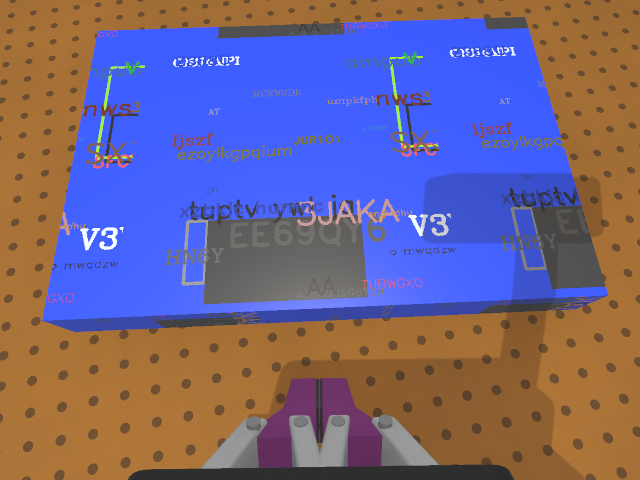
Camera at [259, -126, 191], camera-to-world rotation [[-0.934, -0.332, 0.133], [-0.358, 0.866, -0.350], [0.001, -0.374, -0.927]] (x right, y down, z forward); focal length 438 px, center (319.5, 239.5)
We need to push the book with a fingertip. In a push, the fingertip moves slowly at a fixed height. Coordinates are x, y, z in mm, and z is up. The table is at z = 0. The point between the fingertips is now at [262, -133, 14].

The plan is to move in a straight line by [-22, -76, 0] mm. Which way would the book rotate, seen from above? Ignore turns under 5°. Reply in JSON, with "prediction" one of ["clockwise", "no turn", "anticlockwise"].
{"prediction": "anticlockwise"}
